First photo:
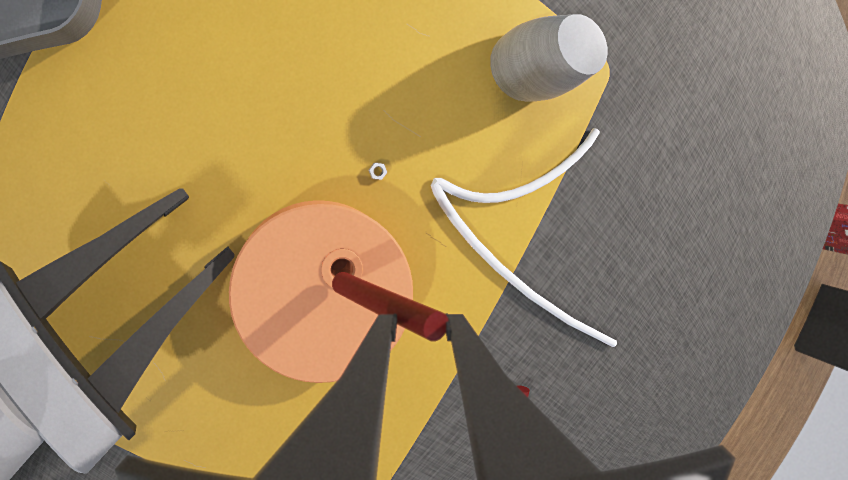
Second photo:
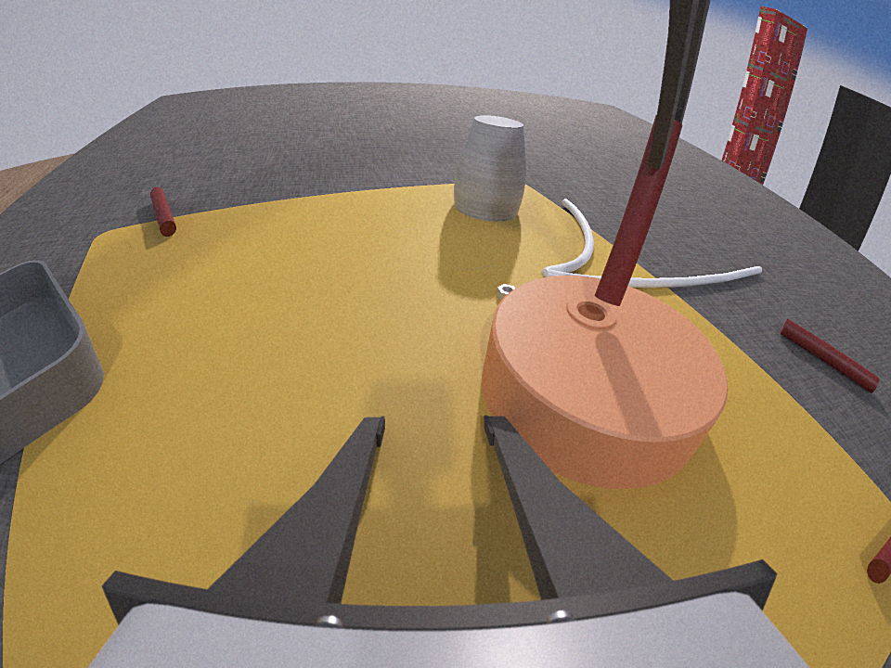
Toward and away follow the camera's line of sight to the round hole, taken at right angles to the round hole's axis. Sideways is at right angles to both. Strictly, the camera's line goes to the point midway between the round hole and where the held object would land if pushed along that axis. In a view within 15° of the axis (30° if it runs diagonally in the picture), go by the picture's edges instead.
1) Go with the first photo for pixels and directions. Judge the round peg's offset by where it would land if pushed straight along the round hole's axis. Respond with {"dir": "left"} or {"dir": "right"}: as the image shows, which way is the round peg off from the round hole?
{"dir": "left"}
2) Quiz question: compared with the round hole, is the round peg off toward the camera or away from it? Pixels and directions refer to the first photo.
Away from it
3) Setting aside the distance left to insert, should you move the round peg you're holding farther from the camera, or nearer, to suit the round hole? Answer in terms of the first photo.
Nearer
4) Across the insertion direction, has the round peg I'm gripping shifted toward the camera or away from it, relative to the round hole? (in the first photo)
It has shifted away from the camera.
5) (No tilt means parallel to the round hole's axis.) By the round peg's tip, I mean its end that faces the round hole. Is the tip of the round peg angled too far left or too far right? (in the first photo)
Too far left
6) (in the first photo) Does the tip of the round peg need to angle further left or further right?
Further right
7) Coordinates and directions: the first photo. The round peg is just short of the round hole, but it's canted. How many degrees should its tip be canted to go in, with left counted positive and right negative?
-18°
